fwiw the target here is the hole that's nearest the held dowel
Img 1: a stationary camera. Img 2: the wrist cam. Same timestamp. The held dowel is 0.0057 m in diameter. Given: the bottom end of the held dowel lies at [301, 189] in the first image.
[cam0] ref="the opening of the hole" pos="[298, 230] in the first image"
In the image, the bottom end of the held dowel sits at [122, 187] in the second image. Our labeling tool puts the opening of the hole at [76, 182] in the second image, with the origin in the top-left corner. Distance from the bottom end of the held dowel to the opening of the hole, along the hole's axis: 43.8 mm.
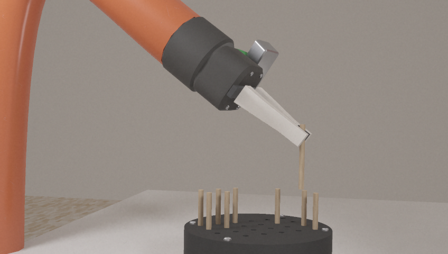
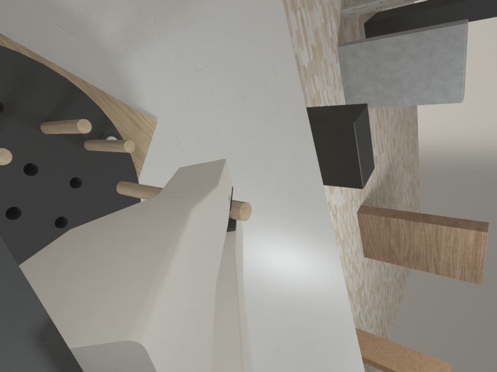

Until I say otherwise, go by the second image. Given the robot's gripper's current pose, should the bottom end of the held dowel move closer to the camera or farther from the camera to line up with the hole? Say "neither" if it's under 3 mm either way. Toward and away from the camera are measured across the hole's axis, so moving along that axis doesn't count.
neither
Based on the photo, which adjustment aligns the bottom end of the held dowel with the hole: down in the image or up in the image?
down
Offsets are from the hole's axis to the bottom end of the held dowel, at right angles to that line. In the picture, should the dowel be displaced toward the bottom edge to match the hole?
Yes
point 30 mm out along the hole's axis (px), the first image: [299, 202]
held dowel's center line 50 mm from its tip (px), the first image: [302, 141]
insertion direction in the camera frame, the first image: [-0.01, 1.00, 0.03]
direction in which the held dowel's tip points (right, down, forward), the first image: [-0.02, 1.00, 0.03]
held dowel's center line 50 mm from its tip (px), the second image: [202, 203]
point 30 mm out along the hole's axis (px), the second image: [104, 188]
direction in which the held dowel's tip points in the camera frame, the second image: [-0.78, -0.10, 0.62]
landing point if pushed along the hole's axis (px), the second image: [77, 179]
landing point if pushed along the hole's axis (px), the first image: [300, 230]
